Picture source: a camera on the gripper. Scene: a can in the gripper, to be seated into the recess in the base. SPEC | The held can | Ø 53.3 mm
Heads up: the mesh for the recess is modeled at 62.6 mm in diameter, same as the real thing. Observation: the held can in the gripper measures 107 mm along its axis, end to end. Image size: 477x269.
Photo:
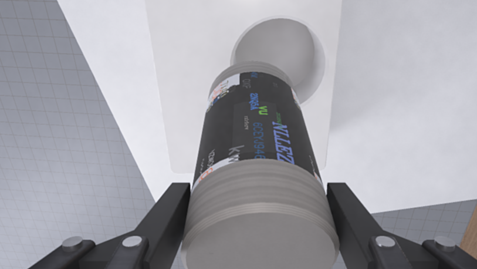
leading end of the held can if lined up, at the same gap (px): (283, 79)
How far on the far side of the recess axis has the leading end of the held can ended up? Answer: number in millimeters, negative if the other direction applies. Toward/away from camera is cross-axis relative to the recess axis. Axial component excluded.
9.9
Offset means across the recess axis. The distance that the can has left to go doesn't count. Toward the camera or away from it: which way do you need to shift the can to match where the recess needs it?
Toward
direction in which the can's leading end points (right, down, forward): [-0.04, -0.58, 0.81]
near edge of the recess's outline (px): (272, 19)
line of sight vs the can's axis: 30°
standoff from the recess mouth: 27.0 mm
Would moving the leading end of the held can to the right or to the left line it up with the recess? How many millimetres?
right, 20.4 mm
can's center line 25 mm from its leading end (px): (253, 123)
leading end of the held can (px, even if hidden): (252, 101)
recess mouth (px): (279, 68)
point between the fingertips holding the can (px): (258, 199)
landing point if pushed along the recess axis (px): (252, 87)
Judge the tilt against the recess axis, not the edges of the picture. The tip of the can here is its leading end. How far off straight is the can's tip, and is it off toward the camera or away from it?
9°, toward the camera
